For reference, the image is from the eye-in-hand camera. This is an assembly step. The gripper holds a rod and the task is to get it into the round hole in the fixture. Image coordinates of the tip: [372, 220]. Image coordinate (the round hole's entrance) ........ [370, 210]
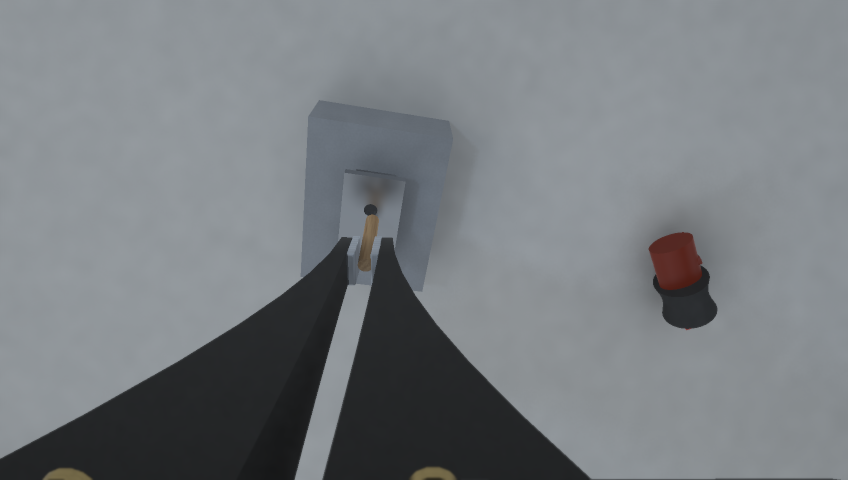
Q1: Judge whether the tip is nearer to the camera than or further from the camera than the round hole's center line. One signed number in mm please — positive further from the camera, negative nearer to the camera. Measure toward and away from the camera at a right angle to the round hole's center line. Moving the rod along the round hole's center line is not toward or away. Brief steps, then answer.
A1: Tip at [372, 220], round hole at [370, 210]
Gap along the axis ≈ 3.6 mm
Pushed straight in, it lands at [373, 215]
Its miss has a component of 5.2 px further from the camera
Scale that way ≈ 2.37 px/mm
Offset = 5.2 / 2.37 = 2.2 mm
Final answer: 2.2
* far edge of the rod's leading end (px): [371, 226]
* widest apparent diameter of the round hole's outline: 14 px
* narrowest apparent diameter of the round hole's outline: 12 px
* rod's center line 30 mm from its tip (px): [365, 265]
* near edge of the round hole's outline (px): [371, 204]
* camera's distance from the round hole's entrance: 18.3 cm
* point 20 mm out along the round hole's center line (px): [366, 236]
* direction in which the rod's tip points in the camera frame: [-0.02, -0.51, 0.86]
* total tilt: 1°
